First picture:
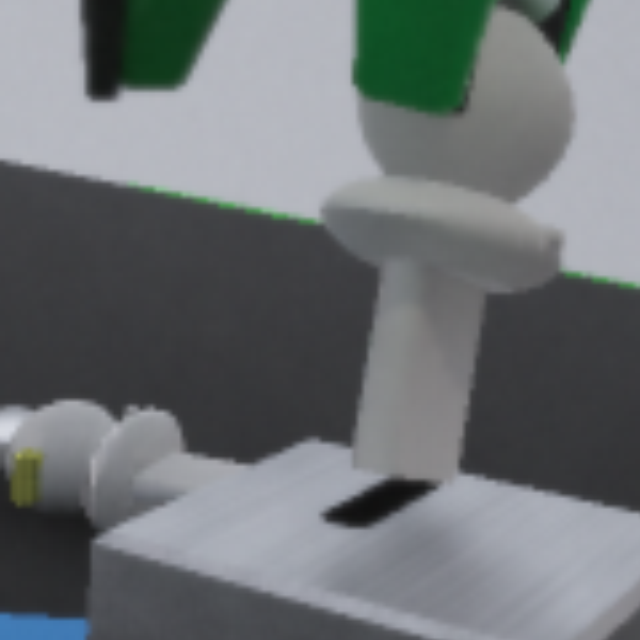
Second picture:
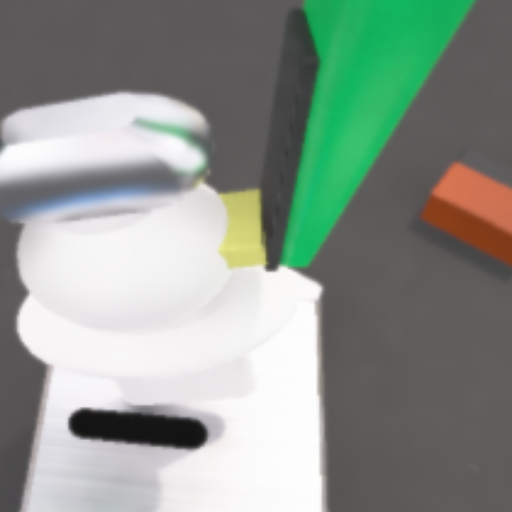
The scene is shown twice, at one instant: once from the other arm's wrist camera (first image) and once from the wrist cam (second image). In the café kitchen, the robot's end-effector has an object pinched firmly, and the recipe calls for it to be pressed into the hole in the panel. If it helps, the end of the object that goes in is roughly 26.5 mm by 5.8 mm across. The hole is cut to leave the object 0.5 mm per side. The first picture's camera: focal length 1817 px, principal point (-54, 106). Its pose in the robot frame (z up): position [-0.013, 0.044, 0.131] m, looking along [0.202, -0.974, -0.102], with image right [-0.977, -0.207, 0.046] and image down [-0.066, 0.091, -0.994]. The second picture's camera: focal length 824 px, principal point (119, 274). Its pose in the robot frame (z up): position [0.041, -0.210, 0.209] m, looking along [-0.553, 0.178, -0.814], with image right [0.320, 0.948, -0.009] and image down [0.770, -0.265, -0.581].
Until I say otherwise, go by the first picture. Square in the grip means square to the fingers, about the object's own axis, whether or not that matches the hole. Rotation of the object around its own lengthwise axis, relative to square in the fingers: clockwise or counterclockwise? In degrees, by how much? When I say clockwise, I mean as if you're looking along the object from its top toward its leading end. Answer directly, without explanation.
clockwise, 4°
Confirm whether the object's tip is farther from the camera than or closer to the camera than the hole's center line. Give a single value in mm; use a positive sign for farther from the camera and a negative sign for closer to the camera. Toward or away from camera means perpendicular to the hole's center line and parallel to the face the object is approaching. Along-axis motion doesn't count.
-10.9
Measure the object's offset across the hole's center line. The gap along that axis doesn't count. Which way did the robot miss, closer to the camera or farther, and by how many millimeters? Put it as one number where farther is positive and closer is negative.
-10.9 mm
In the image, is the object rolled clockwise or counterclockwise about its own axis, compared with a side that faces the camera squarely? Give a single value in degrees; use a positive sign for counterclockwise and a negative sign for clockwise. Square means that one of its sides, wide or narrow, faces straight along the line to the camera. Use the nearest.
-18
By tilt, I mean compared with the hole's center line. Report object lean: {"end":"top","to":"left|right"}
{"end":"top","to":"right"}
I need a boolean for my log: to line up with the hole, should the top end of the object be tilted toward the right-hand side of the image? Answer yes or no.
no
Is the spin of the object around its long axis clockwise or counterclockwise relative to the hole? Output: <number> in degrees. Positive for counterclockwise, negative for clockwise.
3
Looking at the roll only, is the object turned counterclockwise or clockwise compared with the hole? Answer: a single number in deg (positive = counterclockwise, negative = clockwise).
3
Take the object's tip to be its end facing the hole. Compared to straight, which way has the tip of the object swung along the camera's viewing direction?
Toward the camera
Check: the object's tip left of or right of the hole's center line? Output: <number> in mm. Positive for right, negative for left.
2.3
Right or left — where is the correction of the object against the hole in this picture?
Left
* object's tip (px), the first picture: (404, 476)
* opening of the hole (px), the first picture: (383, 499)
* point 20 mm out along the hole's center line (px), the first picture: (394, 344)
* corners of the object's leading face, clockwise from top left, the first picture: (346, 467), (415, 475), (457, 484), (392, 477)
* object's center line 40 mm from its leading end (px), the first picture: (458, 150)
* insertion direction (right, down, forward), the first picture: [-0.05, 0.99, 0.10]
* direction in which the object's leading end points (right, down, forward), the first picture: [-0.19, 0.97, -0.12]
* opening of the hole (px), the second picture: (137, 428)
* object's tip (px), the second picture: (189, 389)
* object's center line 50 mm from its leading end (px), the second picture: (117, 229)
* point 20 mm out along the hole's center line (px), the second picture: (138, 379)
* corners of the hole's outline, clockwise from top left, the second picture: (71, 406), (208, 419), (206, 451), (66, 437)
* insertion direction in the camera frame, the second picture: [0.01, 0.58, 0.81]
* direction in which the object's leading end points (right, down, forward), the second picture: [0.27, 0.57, 0.77]
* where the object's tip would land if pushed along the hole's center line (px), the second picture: (187, 404)
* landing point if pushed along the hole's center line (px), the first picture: (400, 528)
